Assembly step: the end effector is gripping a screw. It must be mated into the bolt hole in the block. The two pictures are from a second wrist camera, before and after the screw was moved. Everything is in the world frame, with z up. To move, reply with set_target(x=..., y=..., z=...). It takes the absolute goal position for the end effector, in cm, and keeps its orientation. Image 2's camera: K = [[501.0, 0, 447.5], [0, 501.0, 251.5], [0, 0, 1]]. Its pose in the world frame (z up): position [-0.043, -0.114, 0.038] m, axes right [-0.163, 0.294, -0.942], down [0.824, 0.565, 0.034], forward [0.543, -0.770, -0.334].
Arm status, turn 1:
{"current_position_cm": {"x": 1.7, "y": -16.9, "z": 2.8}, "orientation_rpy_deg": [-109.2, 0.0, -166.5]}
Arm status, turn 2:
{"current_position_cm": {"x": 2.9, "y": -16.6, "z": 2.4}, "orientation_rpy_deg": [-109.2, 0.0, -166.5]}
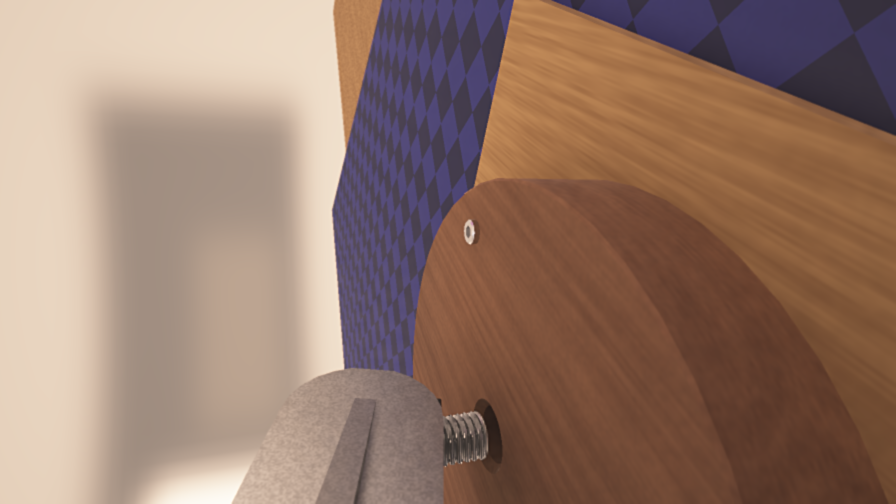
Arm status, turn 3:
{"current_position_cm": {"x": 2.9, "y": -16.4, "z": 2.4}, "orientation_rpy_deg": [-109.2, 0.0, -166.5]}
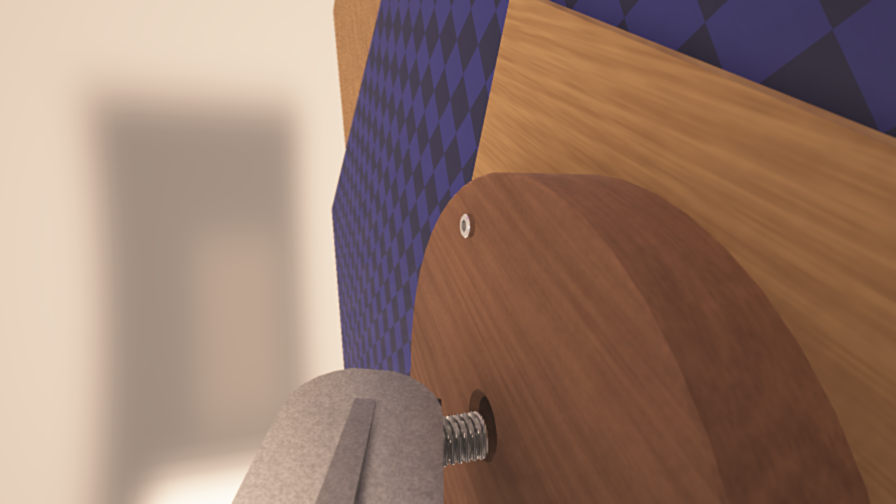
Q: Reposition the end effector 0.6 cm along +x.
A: set_target(x=3.5, y=-16.4, z=2.4)

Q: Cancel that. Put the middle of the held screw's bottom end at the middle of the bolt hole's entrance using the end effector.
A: set_target(x=2.7, y=-16.5, z=2.4)
